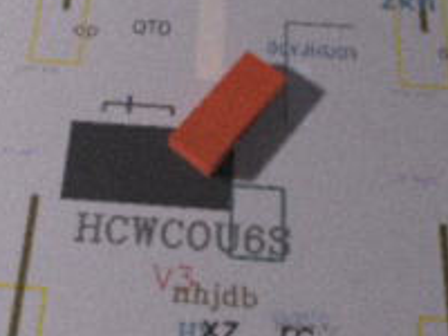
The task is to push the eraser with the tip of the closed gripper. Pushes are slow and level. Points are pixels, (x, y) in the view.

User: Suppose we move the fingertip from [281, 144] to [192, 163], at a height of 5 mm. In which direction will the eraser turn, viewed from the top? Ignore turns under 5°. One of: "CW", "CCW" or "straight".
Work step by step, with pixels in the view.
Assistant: In the view, it goes mostly left.
The center of mass is at [228, 111].
The push's line passes below the center of mass.
Pushing left, below the center of mass, turns it clockwise.
Answer: CW
